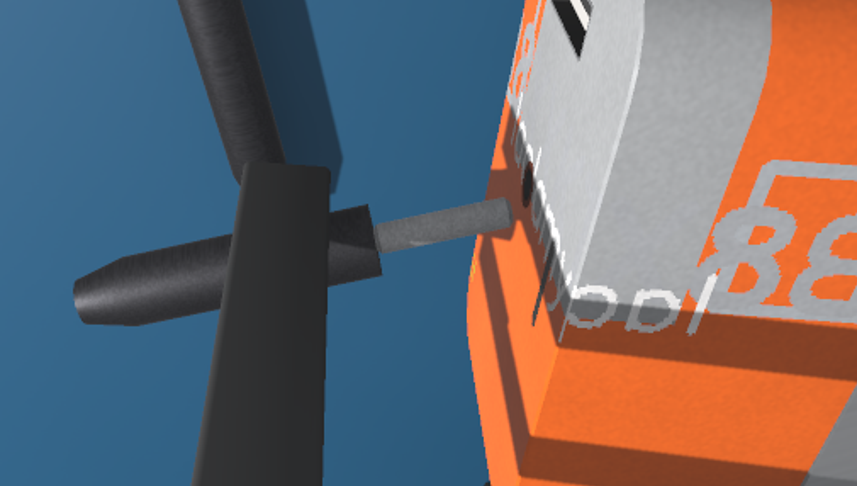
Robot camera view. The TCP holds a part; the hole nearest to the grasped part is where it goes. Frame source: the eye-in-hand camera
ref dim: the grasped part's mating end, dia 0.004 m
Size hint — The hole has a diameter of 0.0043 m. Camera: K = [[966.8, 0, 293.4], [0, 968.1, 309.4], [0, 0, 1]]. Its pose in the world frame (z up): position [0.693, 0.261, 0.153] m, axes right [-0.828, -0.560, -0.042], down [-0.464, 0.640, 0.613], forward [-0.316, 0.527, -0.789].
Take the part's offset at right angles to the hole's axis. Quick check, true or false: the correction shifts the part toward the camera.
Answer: False

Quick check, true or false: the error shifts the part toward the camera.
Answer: True

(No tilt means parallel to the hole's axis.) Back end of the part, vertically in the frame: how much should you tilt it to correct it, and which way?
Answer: 16°, up

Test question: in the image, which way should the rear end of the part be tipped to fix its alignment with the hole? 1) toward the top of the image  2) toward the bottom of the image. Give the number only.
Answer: 1

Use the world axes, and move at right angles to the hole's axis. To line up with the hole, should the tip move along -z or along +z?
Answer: -z

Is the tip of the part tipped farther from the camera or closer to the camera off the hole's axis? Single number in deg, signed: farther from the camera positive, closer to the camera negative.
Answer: -5

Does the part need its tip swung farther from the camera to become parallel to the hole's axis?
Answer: Yes

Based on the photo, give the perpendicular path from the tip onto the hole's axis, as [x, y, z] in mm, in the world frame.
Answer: [0.4, -0.7, -5.7]

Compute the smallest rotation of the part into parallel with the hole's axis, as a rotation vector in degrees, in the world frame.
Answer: [-2, 3, -17]

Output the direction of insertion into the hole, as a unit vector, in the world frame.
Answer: [-0.86, -0.51, 0.00]
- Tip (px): [511, 211]
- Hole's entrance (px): [527, 184]
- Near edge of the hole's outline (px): [531, 184]
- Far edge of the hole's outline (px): [524, 184]
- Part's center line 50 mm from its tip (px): [144, 288]
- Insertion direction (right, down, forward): [1.00, 0.07, 0.00]
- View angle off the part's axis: 83°
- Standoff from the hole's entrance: 3 mm
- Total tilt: 17°
